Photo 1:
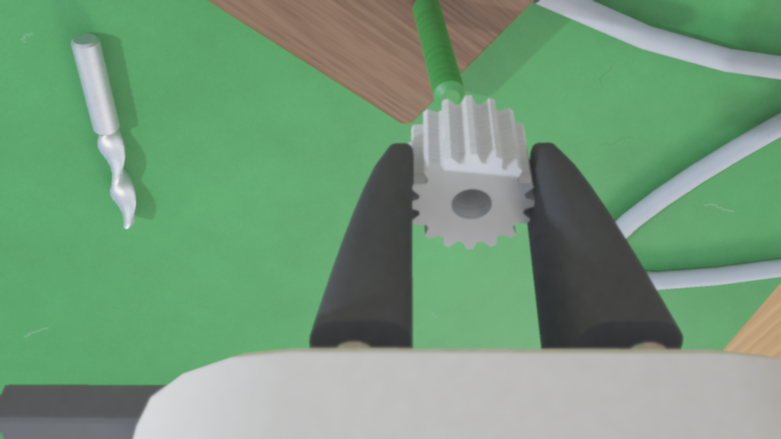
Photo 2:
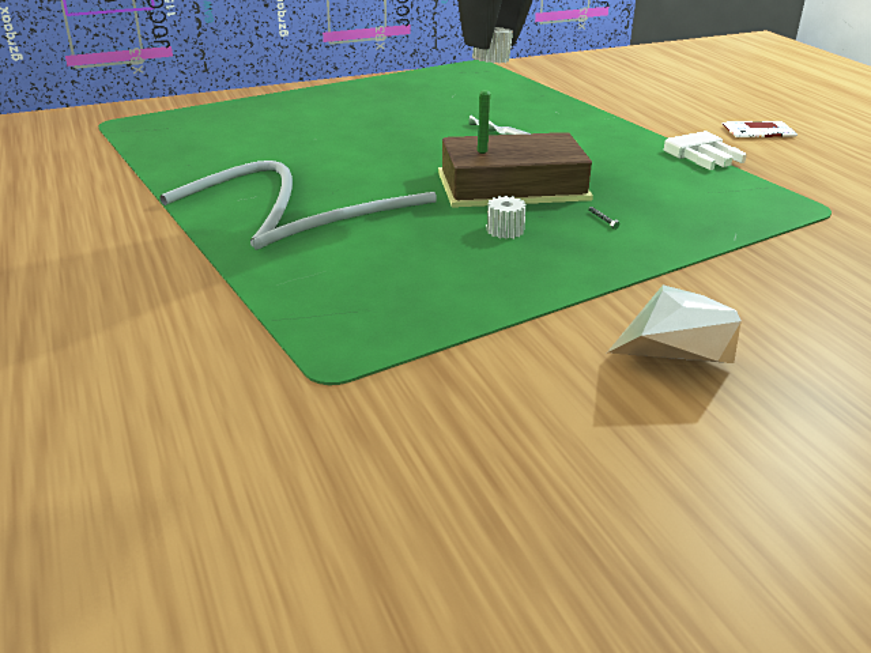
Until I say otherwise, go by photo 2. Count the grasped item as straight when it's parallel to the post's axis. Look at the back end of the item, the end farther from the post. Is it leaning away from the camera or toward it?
Away

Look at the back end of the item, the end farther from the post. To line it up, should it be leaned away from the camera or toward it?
Toward it

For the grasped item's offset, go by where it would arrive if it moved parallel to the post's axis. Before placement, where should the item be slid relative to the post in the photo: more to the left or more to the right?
It should be slid more to the left.

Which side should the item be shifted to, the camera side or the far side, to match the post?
The far side, 1.8 mm.

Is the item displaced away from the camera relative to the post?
No

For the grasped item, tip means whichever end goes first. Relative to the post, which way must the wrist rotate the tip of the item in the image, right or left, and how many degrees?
Right, 4 degrees
